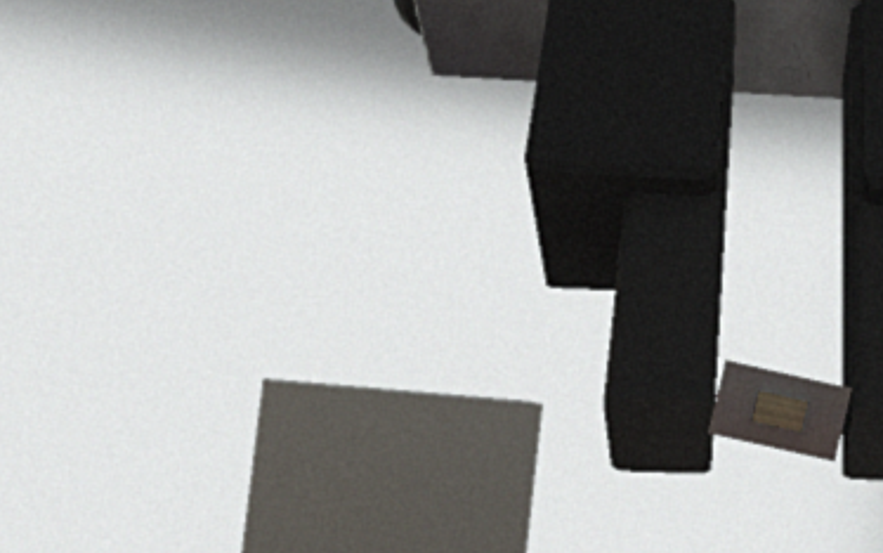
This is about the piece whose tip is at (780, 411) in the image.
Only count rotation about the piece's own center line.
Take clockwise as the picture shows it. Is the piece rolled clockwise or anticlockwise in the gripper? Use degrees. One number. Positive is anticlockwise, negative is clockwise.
-10.4
